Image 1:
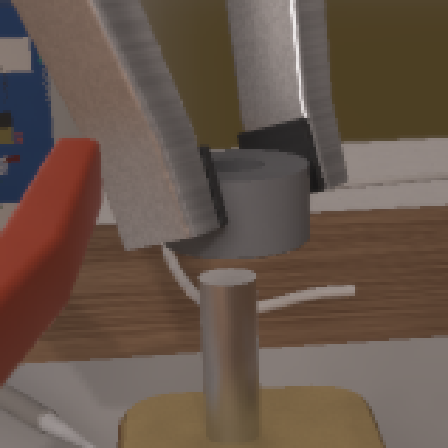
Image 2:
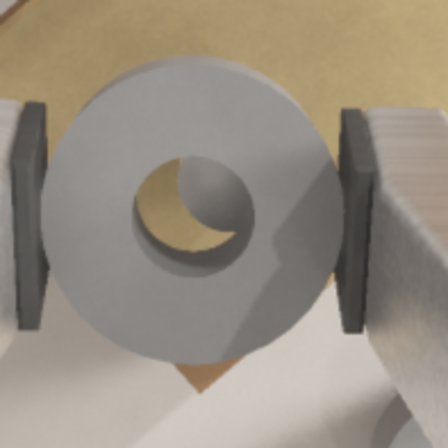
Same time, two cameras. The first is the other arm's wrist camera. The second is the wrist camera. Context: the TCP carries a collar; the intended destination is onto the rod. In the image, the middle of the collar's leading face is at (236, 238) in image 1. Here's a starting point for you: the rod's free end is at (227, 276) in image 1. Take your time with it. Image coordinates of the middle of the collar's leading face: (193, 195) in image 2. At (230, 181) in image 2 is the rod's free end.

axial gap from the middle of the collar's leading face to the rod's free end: 7 mm
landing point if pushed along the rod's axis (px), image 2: (193, 186)
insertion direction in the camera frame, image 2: [-0.07, -0.20, 0.98]
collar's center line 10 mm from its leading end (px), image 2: (193, 209)
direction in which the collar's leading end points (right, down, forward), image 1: [0.02, 0.97, 0.23]
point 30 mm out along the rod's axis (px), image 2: (237, 225)
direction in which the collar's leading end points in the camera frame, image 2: [-0.07, -0.20, 0.98]
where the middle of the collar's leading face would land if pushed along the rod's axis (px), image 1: (237, 271)
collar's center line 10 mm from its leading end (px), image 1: (235, 189)
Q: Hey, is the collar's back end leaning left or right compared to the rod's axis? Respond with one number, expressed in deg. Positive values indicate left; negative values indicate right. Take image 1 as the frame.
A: 0.0
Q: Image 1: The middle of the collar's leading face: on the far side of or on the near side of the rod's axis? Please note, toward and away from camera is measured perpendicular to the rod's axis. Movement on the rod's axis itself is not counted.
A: far side
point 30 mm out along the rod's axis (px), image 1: (222, 125)
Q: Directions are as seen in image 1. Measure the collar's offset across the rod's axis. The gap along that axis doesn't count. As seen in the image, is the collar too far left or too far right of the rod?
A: Too far right
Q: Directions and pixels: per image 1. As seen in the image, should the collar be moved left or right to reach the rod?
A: Left
